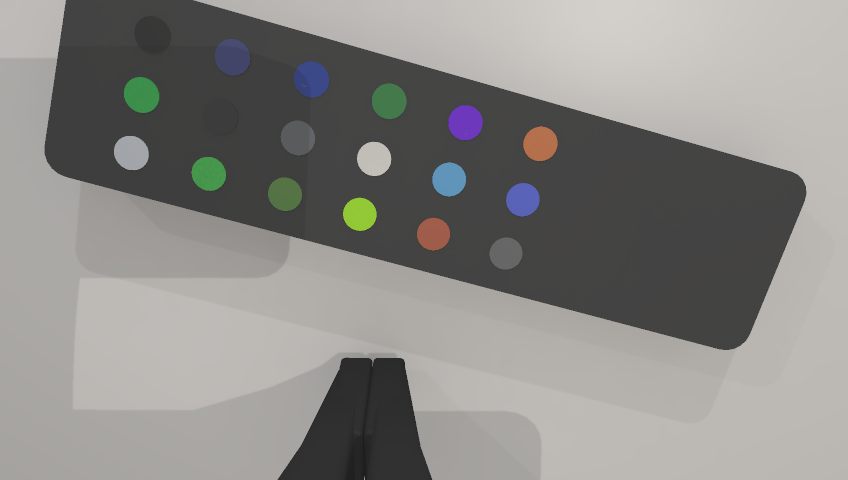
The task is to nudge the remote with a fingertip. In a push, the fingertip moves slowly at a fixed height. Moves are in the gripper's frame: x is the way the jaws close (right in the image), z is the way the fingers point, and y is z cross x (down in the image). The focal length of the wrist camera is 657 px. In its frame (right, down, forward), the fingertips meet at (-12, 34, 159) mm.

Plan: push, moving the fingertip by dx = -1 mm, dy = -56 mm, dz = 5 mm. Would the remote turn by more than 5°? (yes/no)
yes
